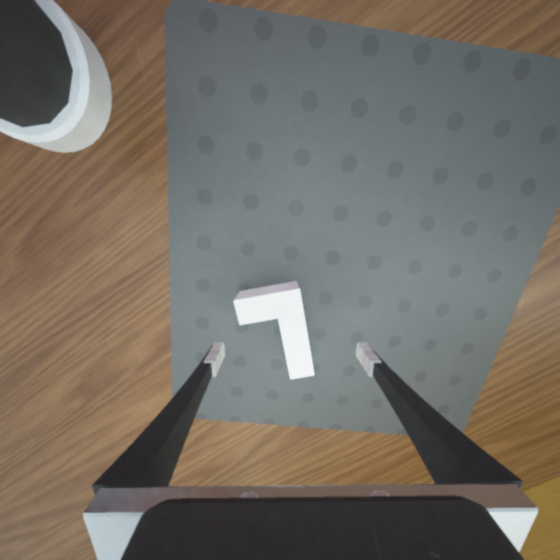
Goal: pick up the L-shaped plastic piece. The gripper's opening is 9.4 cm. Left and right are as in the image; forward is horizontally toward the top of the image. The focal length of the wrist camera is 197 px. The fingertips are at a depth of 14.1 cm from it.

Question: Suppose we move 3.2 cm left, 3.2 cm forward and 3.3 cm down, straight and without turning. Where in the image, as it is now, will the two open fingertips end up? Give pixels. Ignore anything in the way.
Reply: [194, 291] and [307, 292]

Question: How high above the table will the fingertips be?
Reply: 2.0 cm

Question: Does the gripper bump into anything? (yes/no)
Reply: no
